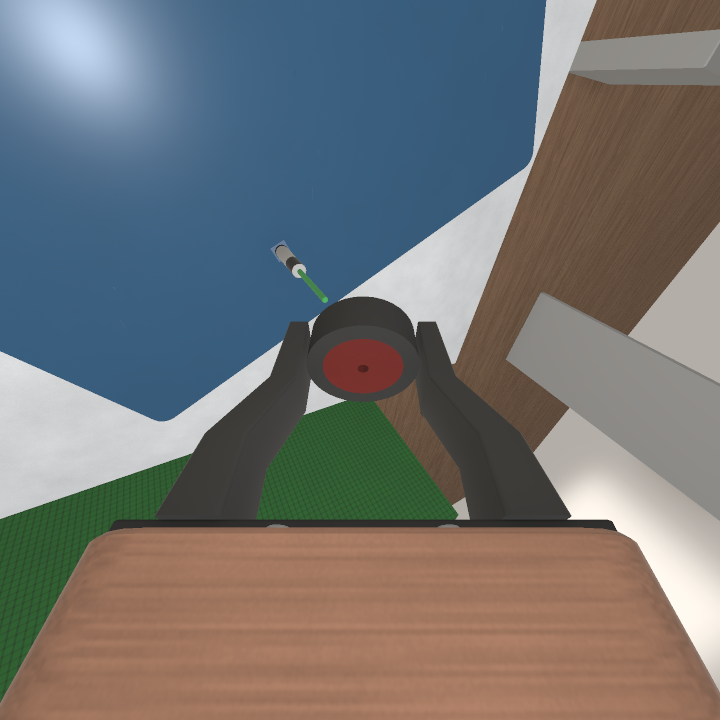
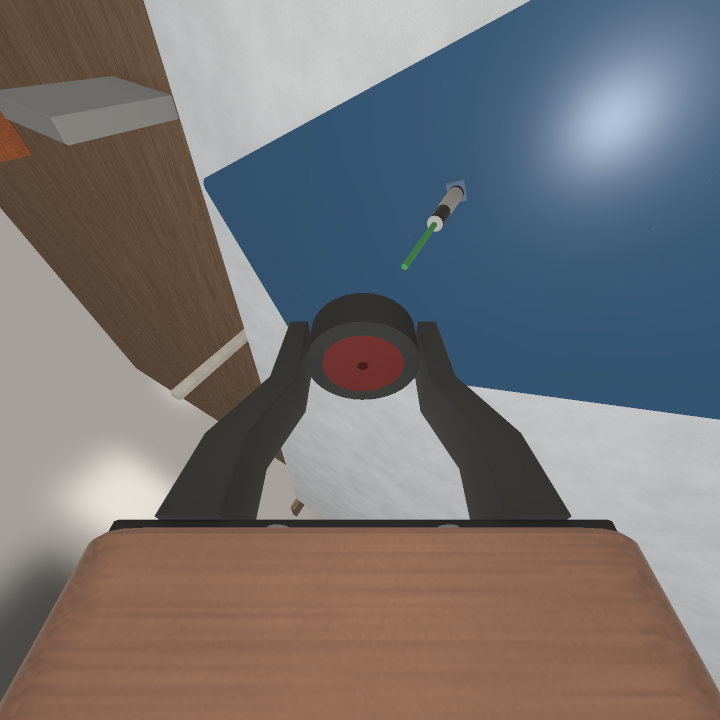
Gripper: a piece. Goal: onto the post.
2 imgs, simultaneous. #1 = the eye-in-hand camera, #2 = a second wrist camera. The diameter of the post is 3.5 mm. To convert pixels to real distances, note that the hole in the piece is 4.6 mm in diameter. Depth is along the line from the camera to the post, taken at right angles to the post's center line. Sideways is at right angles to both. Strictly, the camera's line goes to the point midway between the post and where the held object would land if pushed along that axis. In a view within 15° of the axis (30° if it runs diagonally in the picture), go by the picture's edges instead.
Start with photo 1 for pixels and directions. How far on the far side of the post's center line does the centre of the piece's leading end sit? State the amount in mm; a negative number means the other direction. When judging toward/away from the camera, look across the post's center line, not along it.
-4
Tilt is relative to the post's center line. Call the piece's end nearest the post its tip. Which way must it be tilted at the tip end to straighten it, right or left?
left
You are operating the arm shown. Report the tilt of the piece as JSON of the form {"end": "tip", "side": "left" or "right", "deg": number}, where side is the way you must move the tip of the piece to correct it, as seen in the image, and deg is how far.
{"end": "tip", "side": "left", "deg": 27}
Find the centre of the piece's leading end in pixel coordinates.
[363, 338]
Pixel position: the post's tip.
[325, 300]
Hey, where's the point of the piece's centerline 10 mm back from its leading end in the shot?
[363, 354]
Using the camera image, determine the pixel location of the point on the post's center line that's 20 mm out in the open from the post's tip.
[340, 316]
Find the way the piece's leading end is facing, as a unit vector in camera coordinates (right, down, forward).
[0.00, -0.72, 0.70]
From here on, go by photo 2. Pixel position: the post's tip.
[404, 267]
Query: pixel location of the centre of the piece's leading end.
[363, 335]
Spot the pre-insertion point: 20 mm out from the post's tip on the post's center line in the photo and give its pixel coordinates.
[387, 290]
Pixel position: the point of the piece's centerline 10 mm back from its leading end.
[363, 351]
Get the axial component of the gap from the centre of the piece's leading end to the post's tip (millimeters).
48
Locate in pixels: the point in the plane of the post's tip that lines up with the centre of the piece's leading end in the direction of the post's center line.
[405, 274]
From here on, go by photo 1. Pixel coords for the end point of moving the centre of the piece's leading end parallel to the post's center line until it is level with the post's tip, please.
[323, 294]
